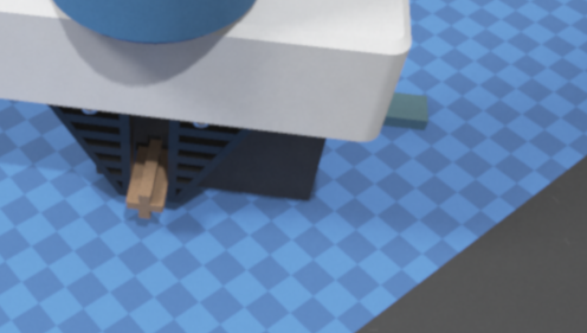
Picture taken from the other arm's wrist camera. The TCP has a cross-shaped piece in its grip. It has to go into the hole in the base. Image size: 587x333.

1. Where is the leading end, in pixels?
[156, 151]

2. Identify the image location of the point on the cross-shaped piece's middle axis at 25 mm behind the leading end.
[145, 203]

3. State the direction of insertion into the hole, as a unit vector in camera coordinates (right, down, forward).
[0.16, -0.80, 0.58]

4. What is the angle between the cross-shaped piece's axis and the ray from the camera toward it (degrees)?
47°

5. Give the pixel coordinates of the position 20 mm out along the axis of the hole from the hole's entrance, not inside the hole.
[145, 189]

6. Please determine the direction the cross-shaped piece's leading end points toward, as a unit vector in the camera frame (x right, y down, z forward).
[0.16, -0.79, 0.58]

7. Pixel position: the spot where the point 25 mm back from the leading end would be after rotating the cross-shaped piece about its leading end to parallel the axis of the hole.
[145, 203]

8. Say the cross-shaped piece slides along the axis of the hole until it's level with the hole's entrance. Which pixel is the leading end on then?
[156, 149]

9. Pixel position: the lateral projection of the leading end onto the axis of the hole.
[153, 151]

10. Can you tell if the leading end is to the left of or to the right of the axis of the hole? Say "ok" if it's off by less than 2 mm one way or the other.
ok

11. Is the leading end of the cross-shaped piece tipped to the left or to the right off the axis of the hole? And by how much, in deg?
0°
